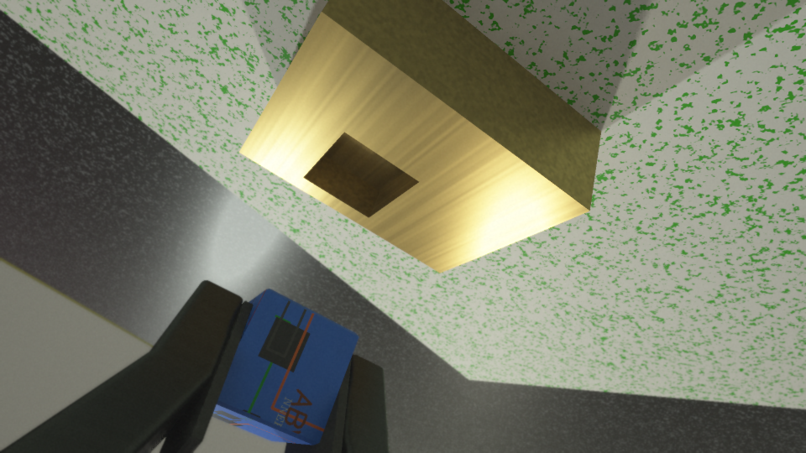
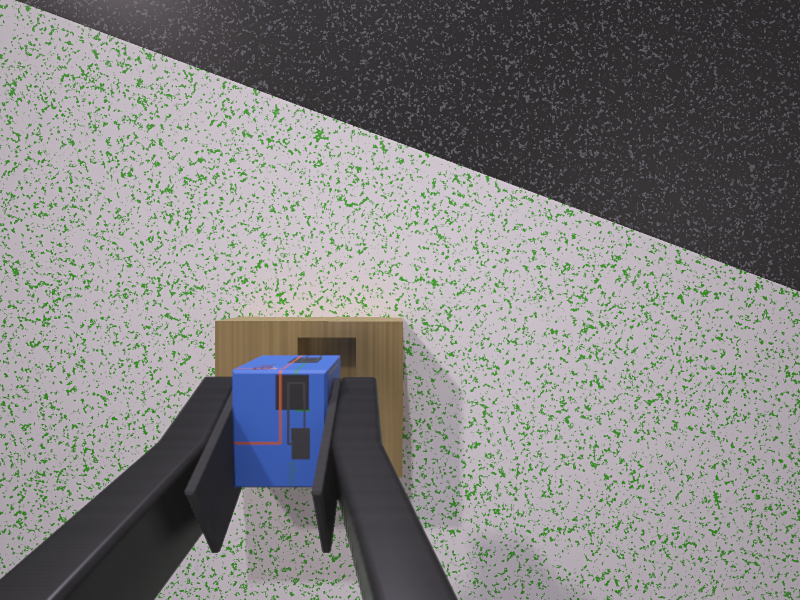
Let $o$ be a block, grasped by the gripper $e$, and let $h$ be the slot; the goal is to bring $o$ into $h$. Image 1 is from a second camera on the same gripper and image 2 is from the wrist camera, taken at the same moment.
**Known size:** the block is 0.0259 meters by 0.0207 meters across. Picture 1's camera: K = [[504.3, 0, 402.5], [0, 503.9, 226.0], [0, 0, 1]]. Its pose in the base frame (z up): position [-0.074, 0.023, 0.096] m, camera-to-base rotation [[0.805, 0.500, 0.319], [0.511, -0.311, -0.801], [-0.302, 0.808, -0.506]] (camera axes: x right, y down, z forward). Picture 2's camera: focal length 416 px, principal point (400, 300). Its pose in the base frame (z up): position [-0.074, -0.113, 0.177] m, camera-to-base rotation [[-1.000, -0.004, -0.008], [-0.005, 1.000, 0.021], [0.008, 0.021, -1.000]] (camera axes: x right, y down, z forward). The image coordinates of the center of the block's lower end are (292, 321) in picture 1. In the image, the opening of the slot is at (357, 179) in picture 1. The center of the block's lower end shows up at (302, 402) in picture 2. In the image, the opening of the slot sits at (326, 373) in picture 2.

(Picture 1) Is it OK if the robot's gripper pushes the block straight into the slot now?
Yes. It's lined up and straight, so push it straight in.
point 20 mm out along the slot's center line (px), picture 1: (328, 244)
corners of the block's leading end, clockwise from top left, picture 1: (237, 311), (269, 288), (356, 333), (311, 347)
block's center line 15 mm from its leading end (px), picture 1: (261, 389)
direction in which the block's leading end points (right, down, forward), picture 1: [0.30, -0.81, 0.51]
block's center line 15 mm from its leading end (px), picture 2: (287, 420)
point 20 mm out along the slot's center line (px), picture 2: (316, 386)
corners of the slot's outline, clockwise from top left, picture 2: (297, 337), (356, 337), (356, 409), (297, 409)
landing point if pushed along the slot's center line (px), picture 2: (326, 373)
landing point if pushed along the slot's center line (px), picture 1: (357, 179)
